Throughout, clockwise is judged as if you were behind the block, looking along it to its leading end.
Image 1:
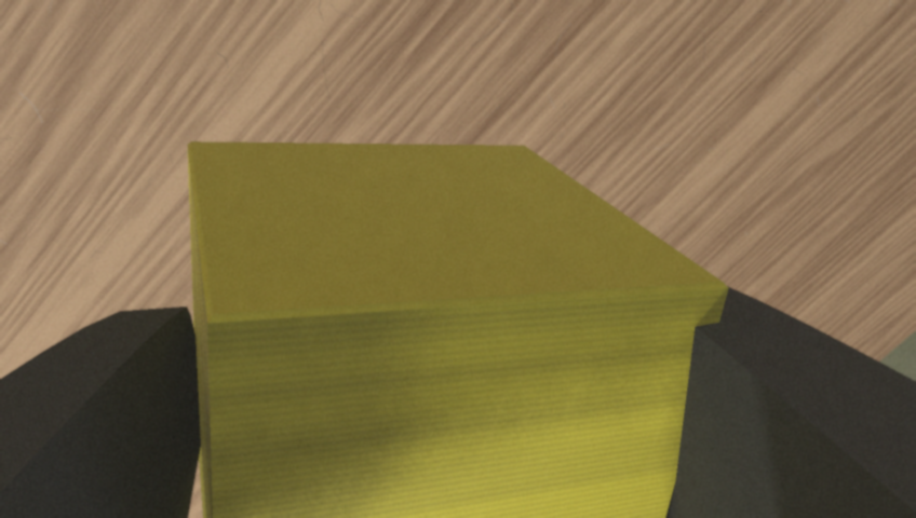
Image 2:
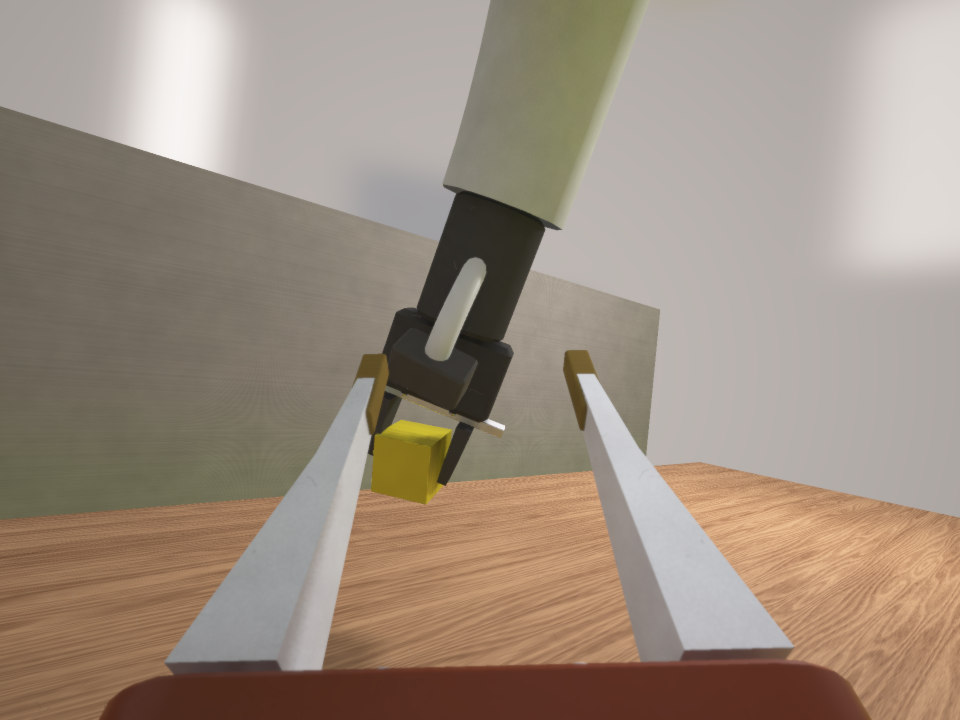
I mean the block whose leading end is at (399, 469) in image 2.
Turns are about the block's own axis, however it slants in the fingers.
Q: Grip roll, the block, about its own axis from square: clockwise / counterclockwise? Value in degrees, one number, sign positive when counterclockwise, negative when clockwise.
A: -15
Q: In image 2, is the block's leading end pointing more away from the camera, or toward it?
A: toward
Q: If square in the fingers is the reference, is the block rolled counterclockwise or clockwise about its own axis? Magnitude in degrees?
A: 15° clockwise
